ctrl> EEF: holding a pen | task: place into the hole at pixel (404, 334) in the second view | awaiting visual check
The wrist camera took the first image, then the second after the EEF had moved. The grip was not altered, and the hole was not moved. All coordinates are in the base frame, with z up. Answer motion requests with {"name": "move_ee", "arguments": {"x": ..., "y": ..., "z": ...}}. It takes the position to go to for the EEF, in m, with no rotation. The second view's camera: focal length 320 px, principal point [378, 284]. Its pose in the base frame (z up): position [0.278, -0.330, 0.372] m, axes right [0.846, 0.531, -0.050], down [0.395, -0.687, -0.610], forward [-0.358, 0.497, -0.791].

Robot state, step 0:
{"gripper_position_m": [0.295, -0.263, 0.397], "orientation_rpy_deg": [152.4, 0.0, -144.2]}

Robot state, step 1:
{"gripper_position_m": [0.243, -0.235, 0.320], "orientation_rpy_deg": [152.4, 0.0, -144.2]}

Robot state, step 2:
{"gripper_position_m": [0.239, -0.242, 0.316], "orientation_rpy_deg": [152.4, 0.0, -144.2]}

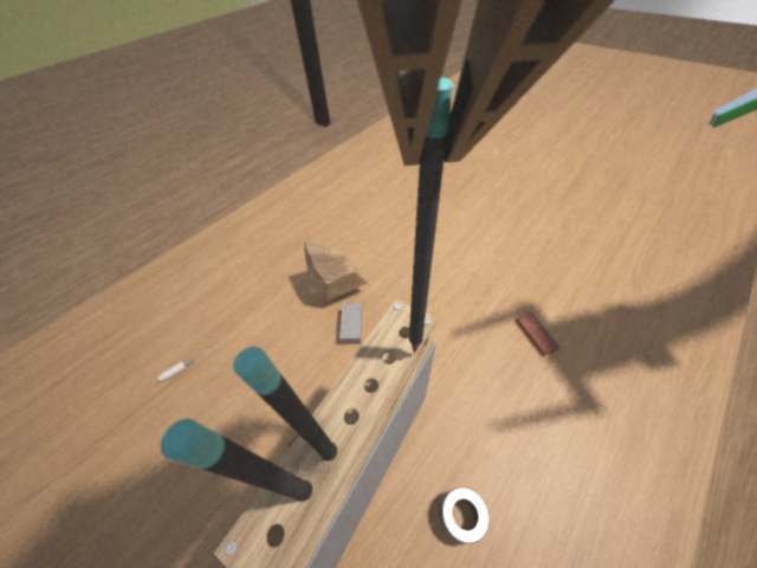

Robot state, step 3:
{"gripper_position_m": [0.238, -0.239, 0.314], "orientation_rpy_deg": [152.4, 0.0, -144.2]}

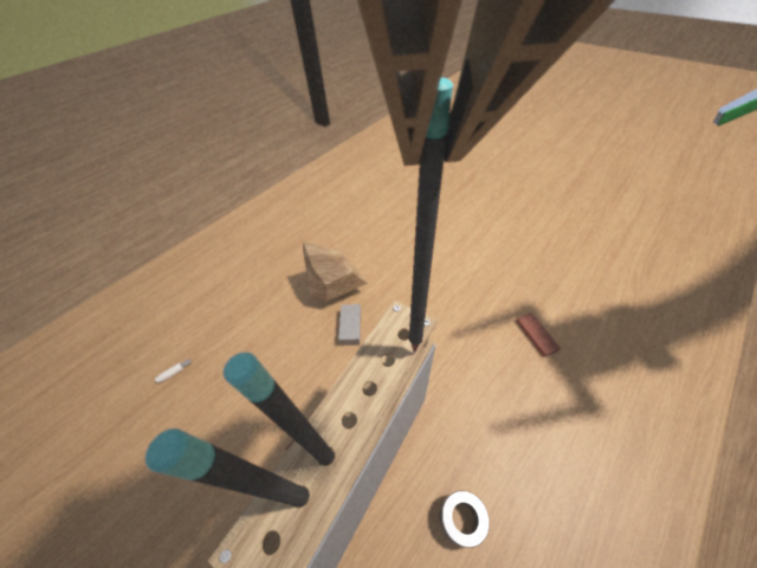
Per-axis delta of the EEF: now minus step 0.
[-0.057, 0.024, -0.083]

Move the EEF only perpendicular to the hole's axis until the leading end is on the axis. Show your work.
Now at [0.238, -0.239, 0.314]
Move by [-0.012, 0.008, 0.000]
x: 0.238 - 0.012 = 0.226
y: -0.239 + 0.008 = -0.231
z: 0.314 + 0.000 = 0.314
Final answer: {"name": "move_ee", "arguments": {"x": 0.226, "y": -0.231, "z": 0.314}}

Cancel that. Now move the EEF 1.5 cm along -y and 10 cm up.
{"name": "move_ee", "arguments": {"x": 0.238, "y": -0.254, "z": 0.414}}

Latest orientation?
[152.4, 0.0, -144.2]
